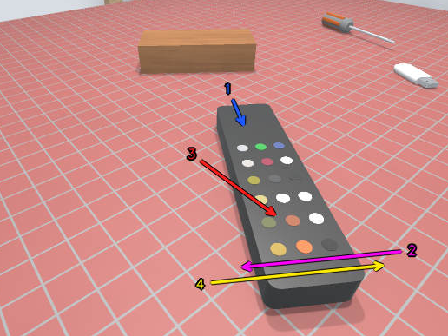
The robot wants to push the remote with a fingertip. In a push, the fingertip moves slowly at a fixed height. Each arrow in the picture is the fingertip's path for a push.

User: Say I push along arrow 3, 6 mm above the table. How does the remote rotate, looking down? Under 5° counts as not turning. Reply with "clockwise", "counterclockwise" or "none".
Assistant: counterclockwise
